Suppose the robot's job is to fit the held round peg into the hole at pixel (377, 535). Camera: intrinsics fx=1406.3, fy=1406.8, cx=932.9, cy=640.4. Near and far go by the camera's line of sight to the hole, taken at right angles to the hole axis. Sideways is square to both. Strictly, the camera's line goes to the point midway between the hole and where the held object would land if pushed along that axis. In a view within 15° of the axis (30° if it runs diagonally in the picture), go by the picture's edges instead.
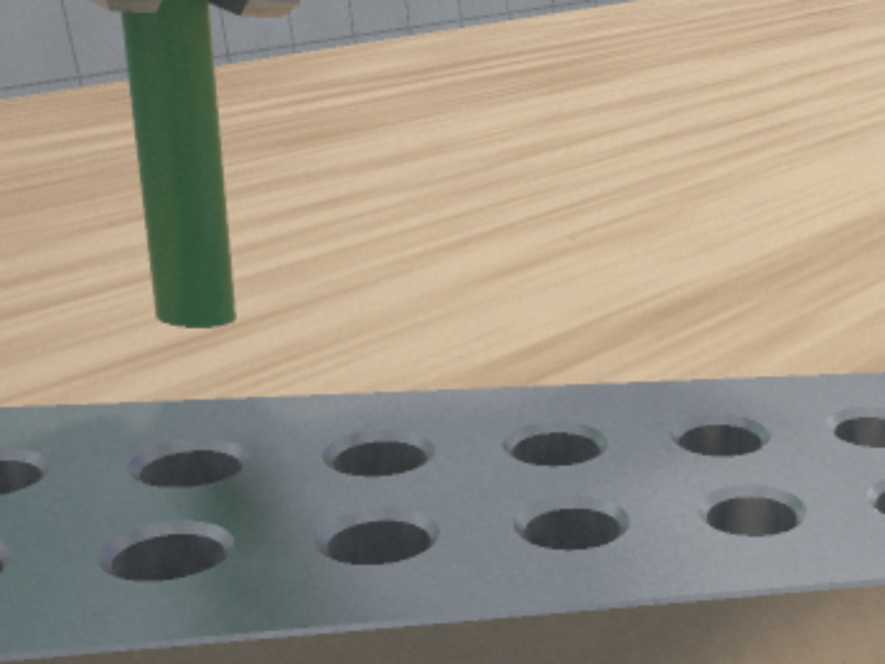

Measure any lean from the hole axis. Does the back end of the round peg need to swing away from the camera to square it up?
No

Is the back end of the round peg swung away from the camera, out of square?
Yes

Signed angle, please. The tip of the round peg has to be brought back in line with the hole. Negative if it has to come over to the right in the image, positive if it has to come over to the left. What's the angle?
-5°

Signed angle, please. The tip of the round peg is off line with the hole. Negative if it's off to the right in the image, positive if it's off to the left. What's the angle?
5°

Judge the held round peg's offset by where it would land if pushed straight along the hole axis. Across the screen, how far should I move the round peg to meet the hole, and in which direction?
13 mm to the right

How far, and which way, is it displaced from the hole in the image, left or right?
13 mm left

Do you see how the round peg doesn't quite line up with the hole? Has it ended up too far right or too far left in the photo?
It's ended up too far left.

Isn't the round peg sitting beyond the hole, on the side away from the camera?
Yes

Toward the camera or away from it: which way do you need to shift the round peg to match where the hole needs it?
Toward

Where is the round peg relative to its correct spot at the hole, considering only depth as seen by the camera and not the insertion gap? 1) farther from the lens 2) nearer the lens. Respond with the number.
1
